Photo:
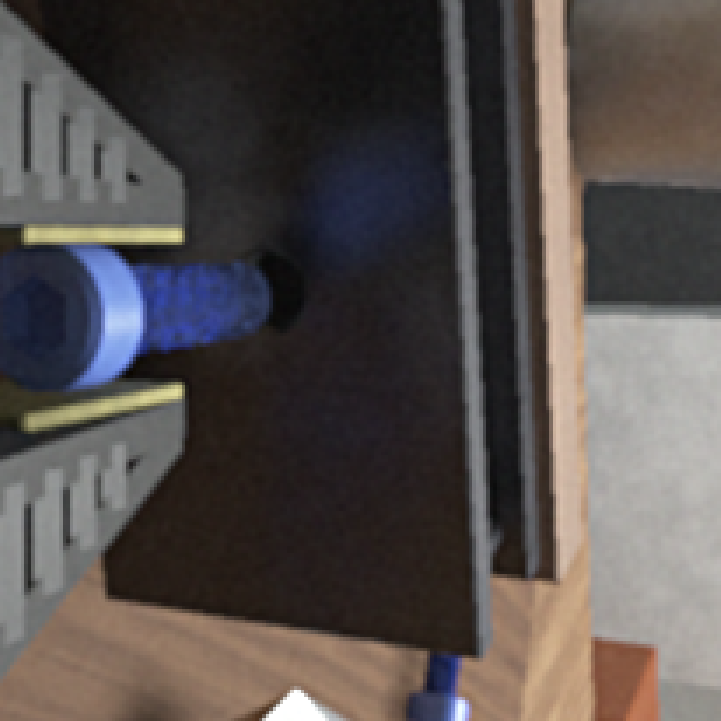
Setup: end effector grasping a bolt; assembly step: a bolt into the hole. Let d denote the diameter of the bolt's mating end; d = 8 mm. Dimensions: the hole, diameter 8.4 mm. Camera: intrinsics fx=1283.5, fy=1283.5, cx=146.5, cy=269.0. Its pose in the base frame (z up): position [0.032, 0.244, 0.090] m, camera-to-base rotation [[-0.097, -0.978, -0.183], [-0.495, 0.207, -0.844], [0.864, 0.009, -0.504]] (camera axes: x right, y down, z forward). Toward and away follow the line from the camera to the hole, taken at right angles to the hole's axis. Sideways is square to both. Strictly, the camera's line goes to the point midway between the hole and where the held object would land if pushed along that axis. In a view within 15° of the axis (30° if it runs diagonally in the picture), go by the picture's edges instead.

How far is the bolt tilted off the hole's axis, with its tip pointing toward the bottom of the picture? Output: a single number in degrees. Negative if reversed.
10

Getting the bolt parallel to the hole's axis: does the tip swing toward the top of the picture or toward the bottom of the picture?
up

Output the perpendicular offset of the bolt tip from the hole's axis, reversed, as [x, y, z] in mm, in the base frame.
[-0.1, 0.0, 1.4]

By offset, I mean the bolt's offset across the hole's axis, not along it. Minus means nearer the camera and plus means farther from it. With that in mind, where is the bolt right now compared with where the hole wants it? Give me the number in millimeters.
+1.2 mm

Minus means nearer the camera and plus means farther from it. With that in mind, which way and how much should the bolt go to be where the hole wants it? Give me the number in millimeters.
-1.2 mm

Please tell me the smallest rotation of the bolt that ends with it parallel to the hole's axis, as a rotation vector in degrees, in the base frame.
[1, 0, 11]

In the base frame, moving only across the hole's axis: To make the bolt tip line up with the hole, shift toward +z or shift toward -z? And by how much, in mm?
+z, 1.4 mm
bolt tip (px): (237, 299)
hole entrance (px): (267, 290)
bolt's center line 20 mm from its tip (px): (138, 308)
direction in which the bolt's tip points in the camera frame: [0.51, -0.02, 0.86]
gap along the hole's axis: 4.5 mm
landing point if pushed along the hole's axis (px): (255, 289)
